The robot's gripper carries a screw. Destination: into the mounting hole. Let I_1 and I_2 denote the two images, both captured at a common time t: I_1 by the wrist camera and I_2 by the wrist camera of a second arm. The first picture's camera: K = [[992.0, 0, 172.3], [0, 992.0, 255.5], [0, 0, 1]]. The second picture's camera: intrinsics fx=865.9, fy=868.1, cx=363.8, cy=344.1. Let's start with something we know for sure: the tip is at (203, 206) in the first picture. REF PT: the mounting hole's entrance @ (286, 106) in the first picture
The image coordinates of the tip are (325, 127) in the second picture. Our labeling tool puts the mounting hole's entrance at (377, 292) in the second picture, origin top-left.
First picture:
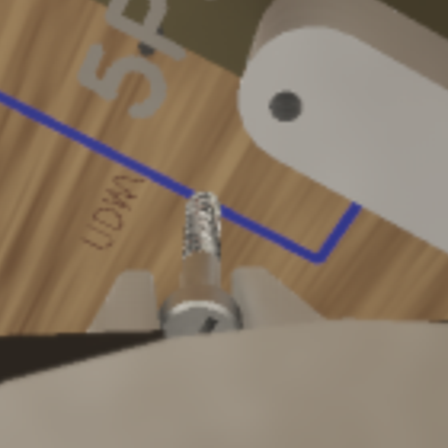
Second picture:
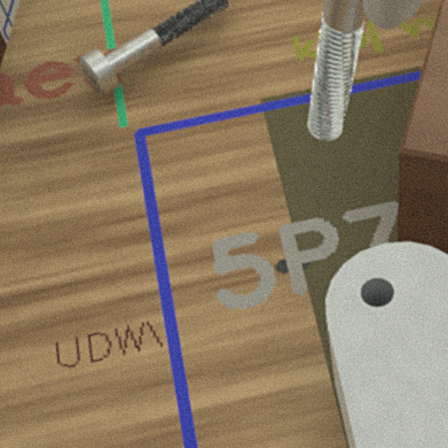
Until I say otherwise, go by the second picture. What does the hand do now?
Swing the screw's tail end 9.7° left and 2.4° farther from the camera, pivoting on its tip. Move the screw 5.1 mm right and 5.2 mm closer to the camera. Then slide it straight in.
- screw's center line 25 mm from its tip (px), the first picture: (200, 311)
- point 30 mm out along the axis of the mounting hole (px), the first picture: (264, 214)
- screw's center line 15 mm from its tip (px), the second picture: (342, 24)
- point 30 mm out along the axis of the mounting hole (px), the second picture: (374, 146)
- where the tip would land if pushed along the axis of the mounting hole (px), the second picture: (338, 261)
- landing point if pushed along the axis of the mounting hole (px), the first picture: (233, 110)
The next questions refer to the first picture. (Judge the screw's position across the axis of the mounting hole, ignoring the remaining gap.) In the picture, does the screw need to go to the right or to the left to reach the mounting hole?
It needs to go to the right.
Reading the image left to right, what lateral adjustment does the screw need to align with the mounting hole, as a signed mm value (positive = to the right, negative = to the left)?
+6.9 mm
